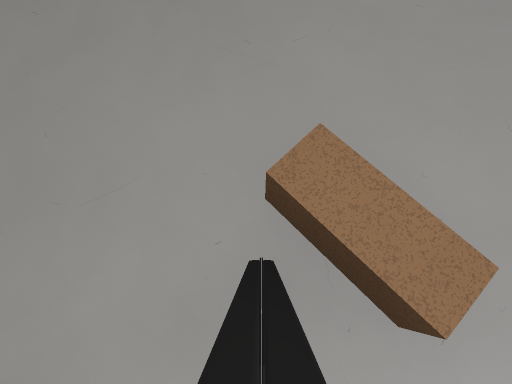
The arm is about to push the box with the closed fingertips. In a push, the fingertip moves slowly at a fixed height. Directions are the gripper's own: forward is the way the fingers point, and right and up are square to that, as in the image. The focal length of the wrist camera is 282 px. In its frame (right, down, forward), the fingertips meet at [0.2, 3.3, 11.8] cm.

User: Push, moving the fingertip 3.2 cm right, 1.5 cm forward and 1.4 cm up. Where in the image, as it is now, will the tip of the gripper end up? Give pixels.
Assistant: [333, 223]

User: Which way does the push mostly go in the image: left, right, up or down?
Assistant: right

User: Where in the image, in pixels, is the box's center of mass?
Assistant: [359, 226]

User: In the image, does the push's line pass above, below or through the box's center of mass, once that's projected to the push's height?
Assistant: Above it

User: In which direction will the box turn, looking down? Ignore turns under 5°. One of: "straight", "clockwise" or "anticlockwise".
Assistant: clockwise

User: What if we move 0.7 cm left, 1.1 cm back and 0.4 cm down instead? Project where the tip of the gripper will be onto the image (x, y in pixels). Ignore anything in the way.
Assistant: [242, 297]

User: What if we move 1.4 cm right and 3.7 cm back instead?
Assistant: [309, 355]
